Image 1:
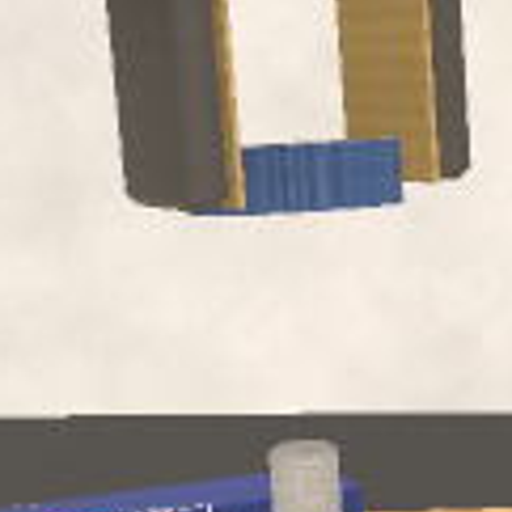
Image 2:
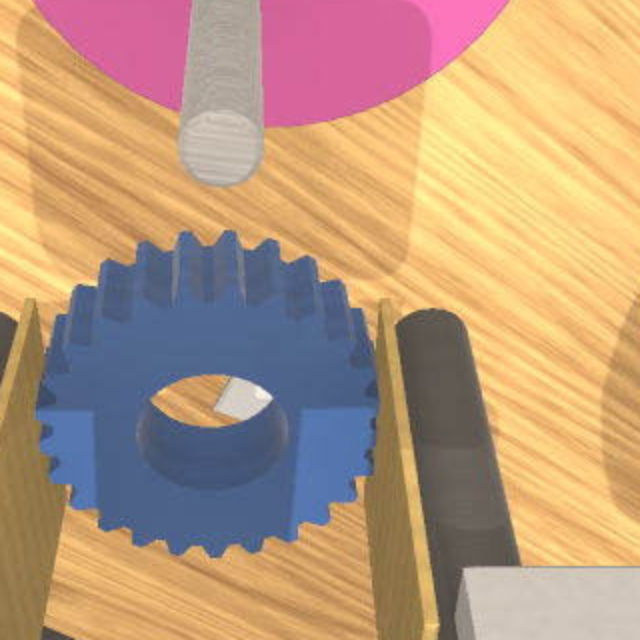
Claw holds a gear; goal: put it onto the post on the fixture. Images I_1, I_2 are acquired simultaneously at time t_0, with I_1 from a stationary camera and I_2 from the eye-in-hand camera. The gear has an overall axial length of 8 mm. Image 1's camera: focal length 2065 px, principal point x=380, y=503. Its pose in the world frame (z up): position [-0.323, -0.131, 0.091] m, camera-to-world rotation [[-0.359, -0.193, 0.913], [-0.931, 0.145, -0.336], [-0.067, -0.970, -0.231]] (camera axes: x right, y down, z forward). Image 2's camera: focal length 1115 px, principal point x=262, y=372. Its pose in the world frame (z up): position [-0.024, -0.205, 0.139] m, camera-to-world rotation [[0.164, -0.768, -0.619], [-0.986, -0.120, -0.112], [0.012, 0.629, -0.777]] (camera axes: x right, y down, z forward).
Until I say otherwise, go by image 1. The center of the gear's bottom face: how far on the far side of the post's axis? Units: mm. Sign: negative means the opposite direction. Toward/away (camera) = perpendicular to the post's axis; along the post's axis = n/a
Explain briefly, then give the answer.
Image 1: leading end at x=295, y=208, post at x=302, y=445
Image 2: leading end at x=211, y=372, post at x=220, y=153
Let g be the gap along the axis, d the offset away from image 1's camera, and s the offset to the right in image 1
s ≈ 1.4 mm
In image 1 it looks 29.1 mm out along the axis: 0.98 g + 0.2 d = 29.1
In image 2 it looks 17.5 mm out along the axis: 0.47 g - 0.8 d + 0.37 s = 17.5
Solving: g = 30.4 mm, d = -3.4 mm
Answer: -3.4

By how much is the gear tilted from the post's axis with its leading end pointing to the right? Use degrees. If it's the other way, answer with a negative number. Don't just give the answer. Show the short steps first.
Leading end at x=295, y=208
10 mm back along its center line: x=290, y=125
If it were straight, that would be at x=289, y=125
The difference has a component of 1.2 px to the right
At about 8.21 px/mm, that's 1.2 / 8.21 = 0.1 mm
Its tail end leans asin(0.1 / 10) = 1° that way, so its leading end points to the left
Answer: -1

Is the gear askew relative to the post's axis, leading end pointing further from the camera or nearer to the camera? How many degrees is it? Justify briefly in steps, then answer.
If it were straight, the gear would be seen about 85° from end-on
It's seen about 88° from end-on
Its tail end leans 88 - 85 = 3° further from the camera, so its leading end points nearer to the camera
Answer: 3° nearer

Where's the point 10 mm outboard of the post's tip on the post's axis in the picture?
x=296, y=368

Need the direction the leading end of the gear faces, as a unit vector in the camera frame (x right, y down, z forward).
[0.06, 0.98, 0.19]

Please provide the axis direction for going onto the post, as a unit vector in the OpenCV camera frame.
[0.07, 0.97, 0.23]

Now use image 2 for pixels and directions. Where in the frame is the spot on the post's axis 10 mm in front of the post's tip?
x=218, y=204

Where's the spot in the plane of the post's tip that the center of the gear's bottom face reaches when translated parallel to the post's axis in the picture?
x=218, y=185

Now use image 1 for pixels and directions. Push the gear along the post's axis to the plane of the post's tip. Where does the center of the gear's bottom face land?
x=314, y=449

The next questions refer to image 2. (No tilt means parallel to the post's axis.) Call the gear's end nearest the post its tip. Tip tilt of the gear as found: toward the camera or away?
As found, the tip is tilted 2° away from the camera.

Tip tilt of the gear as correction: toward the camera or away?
As correction, the tip should be tilted 2° toward the camera.
